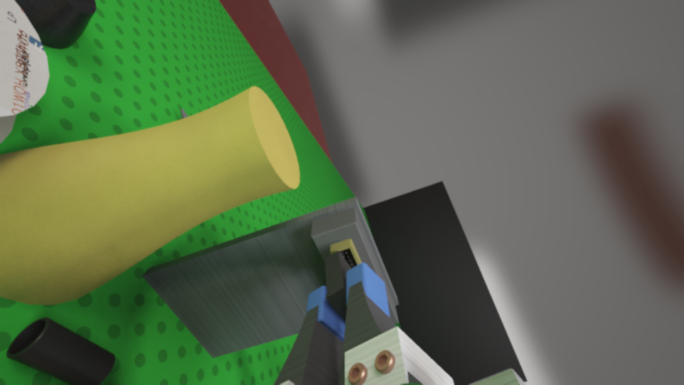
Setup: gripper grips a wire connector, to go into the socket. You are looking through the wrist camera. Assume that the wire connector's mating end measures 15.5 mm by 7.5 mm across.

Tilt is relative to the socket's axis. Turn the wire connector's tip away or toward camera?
toward
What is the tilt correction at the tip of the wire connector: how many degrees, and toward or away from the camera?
8° toward the camera
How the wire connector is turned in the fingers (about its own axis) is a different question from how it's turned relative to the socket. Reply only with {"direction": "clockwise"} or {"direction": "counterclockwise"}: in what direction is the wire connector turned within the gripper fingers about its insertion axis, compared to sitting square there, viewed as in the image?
{"direction": "clockwise"}
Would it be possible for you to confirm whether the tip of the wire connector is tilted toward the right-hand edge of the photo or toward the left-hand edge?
It is tilted toward the left-hand edge.
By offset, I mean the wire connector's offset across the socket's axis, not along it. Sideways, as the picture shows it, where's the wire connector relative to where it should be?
Too far left
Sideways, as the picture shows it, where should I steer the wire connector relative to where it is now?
Further right
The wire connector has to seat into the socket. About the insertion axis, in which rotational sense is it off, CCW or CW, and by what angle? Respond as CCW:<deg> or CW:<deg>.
CCW:12
